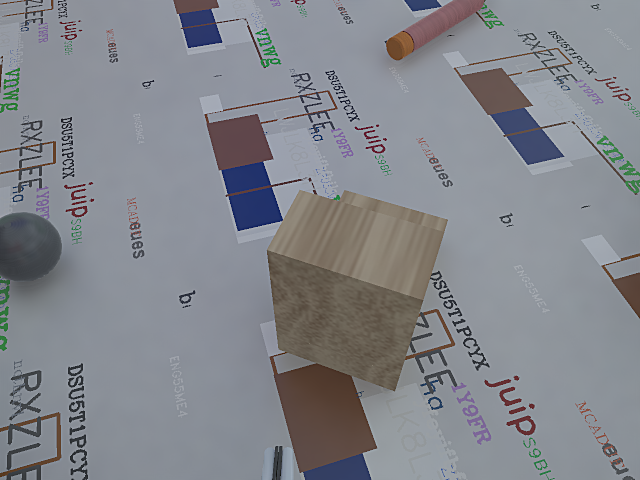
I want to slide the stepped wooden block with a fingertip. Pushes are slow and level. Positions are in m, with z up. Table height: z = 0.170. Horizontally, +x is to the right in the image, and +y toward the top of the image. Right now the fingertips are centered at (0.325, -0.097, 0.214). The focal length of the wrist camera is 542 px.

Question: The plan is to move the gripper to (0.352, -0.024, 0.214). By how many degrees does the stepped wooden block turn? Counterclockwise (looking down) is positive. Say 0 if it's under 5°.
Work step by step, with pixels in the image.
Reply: The push goes from (279, 468) to (358, 268).
In the image, it goes mostly up.
The center of mass is at (359, 284). Projected to the push's height, it's at (362, 262).
The push's line passes through the center of mass.
Pushing up, through the center of mass, slides it with almost no turn.
Answer: 0

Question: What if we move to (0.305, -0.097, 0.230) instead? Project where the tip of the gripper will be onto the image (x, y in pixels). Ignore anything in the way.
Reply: (203, 452)

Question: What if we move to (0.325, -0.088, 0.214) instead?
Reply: (280, 438)
